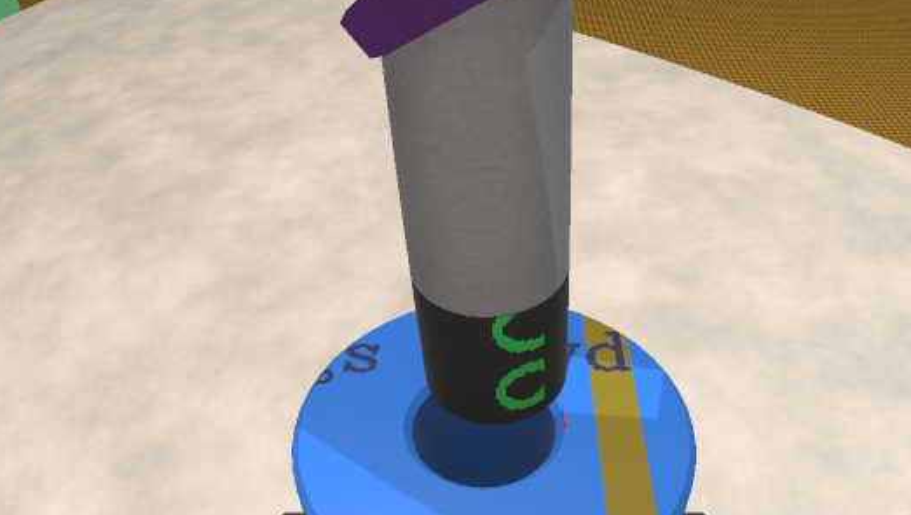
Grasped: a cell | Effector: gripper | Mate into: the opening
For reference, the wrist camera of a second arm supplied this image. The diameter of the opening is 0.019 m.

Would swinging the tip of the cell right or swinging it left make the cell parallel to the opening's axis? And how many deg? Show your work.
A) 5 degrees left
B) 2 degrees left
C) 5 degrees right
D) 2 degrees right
Tip at (496, 371)
30 mm back along its center line: (484, 178)
If it were straight, that would be at (497, 175)
The difference has a component of 12.5 px left
At about 9.43 px/mm, that's 12.5 / 9.43 = 1.3 mm
Its rear end leans asin(1.3 / 30) = 2° that way, so its tip points right
Answer: B
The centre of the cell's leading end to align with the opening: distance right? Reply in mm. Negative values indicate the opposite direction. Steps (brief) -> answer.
Tip at (496, 371), opening at (483, 424)
Gap along the axis ≈ 5.4 mm
Pushed straight in, it lands at (496, 398)
Its miss has a component of 12.3 px right
Scale that way ≈ 7.56 px/mm
Offset = 12.3 / 7.56 = 1.6 mm
Answer: -1.6
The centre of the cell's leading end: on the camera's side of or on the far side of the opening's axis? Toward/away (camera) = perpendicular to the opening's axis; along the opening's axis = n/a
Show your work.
Tip at (496, 371), opening at (483, 424)
Gap along the axis ≈ 5.4 mm
Pushed straight in, it lands at (496, 398)
Its miss has a component of 25.2 px away from the camera
Scale that way ≈ 5.69 px/mm
Offset = 25.2 / 5.69 = 4.4 mm
Answer: Far side
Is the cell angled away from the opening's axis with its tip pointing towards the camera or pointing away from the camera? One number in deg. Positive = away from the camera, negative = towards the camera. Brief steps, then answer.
If it were straight, the cell would be seen about 44° from end-on
It's seen about 42° from end-on
Its rear end leans 44 - 42 = 2° towards the camera, so its tip points away from the camera
Answer: +2
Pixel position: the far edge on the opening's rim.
(484, 371)
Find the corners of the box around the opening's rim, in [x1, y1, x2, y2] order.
[411, 372, 556, 482]
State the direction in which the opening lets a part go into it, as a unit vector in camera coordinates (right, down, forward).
[0.00, 0.80, 0.60]
